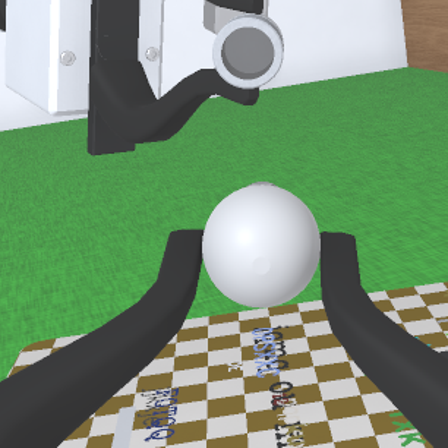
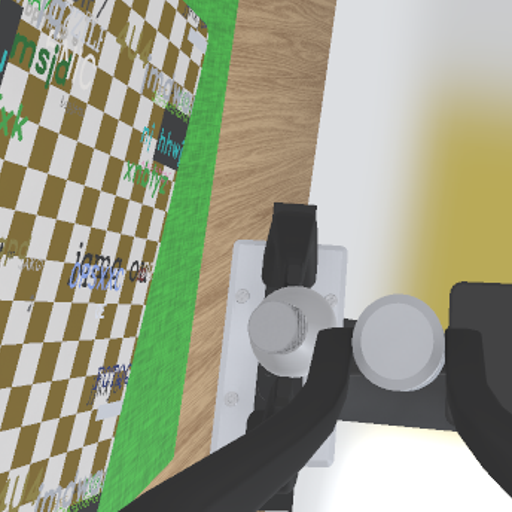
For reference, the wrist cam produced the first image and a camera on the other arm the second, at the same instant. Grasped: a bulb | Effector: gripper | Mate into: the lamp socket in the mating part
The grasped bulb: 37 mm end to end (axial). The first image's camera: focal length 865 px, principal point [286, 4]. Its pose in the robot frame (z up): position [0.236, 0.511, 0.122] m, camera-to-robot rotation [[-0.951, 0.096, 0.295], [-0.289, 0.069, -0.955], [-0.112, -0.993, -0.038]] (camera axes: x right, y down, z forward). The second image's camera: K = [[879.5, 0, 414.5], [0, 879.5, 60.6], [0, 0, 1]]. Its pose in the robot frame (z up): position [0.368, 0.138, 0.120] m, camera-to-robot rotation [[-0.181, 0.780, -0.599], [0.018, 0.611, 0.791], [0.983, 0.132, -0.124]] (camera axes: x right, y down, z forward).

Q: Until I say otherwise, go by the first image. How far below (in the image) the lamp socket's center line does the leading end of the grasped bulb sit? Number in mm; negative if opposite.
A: 32.2
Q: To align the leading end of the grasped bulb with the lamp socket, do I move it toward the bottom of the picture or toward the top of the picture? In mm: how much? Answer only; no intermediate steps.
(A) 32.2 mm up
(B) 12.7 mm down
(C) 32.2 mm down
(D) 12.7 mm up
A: A
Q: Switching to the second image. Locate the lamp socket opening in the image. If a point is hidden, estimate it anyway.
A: [406, 347]
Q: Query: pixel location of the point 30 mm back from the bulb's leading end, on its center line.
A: [296, 332]
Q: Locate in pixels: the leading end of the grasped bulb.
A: [272, 326]
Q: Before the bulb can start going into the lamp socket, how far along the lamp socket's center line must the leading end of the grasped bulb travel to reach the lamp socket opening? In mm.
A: Hard to tell from this far: about 10 to 32 mm. A closer look would help.
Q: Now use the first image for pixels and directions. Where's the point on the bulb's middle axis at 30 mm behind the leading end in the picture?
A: [261, 252]
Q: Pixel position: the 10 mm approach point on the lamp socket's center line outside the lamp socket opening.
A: [245, 58]
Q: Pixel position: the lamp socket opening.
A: [247, 53]
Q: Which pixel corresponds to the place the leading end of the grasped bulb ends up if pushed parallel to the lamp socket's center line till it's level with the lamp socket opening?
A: [263, 187]
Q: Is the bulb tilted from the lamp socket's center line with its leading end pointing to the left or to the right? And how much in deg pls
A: left, 1 deg
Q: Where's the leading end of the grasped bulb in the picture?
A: [262, 207]
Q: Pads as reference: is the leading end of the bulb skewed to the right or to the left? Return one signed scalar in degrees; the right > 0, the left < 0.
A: -2
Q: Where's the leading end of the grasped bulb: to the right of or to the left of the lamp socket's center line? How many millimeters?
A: right, 3.8 mm
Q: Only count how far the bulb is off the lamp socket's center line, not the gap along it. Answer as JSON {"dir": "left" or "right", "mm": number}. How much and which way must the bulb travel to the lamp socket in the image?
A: {"dir": "left", "mm": 3.8}
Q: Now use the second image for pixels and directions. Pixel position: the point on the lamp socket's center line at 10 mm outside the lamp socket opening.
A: [409, 349]
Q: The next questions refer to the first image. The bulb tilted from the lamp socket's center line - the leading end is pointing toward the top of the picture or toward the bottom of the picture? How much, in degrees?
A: 0 deg
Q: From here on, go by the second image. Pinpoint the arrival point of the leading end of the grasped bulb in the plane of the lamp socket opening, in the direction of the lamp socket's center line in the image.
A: [255, 320]
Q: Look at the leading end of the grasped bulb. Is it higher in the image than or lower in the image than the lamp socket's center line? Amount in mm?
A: higher, 5.6 mm
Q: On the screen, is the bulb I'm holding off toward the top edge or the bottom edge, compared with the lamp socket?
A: top
